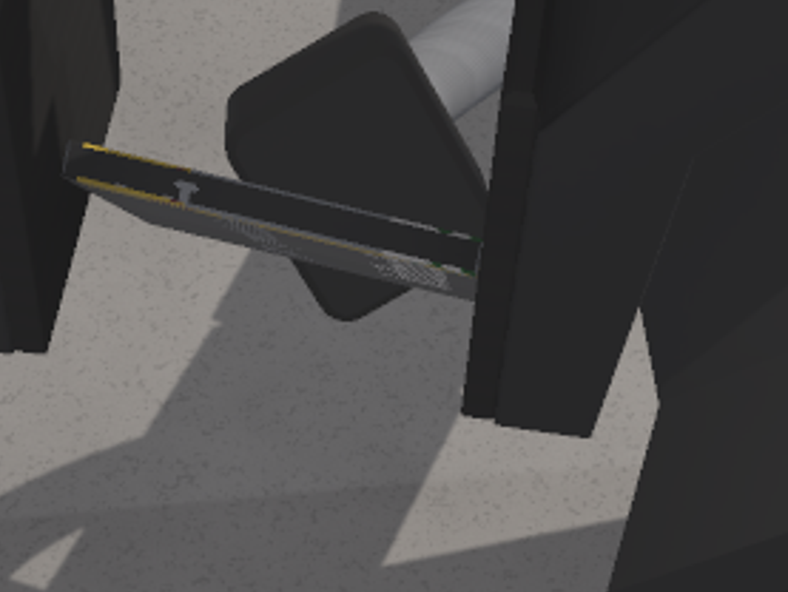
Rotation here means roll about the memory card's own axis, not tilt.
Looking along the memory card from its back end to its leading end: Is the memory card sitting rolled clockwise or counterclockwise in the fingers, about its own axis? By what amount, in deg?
clockwise, 5.1 degrees
